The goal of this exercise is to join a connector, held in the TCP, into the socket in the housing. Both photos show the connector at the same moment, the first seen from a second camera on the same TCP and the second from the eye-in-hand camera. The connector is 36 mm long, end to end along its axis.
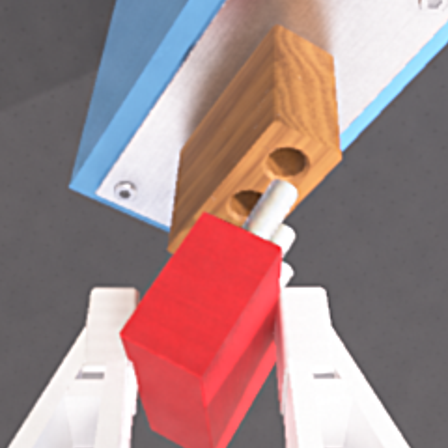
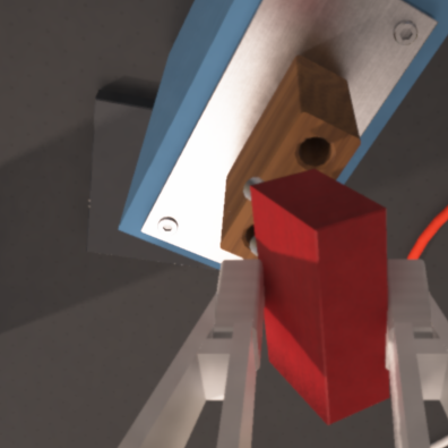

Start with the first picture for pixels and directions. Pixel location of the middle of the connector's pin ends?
(282, 231)

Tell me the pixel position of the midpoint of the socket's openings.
(248, 206)

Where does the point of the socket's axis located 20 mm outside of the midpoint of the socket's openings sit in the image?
(245, 290)

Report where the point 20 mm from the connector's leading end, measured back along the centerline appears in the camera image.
(224, 324)

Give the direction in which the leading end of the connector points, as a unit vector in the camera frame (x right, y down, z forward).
[0.51, -0.75, 0.42]

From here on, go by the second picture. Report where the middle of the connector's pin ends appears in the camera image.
(260, 243)

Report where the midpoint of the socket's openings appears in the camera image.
(287, 197)

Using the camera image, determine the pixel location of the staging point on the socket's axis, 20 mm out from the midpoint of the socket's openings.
(289, 255)

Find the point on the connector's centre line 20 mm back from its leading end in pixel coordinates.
(308, 283)

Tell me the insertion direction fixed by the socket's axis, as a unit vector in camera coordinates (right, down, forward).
[-0.06, -0.59, 0.81]

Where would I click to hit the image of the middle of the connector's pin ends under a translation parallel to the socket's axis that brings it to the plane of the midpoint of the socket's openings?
(260, 214)

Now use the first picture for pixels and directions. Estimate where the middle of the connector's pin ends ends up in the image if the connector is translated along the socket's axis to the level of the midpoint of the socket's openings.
(282, 190)

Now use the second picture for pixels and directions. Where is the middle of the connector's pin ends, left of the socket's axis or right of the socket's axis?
left

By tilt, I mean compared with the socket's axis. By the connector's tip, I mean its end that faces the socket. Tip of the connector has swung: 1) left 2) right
1

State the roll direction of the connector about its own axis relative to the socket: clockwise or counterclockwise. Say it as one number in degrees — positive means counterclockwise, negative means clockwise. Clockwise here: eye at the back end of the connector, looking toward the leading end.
+31

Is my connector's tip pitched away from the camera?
Yes.

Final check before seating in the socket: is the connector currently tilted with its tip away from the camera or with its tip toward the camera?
It is tilted with its tip 13° away from the camera.

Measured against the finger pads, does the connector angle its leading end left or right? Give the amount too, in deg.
30 deg left

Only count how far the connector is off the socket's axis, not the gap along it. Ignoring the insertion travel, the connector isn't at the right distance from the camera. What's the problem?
It's too far from the camera.

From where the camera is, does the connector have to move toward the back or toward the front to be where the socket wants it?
front

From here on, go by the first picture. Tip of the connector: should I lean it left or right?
Left.

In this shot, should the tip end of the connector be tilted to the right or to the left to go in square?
It should be tilted to the left.

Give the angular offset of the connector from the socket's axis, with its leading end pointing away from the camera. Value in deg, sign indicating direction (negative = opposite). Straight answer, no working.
-11

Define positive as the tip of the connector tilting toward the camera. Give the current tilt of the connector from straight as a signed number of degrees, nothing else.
11
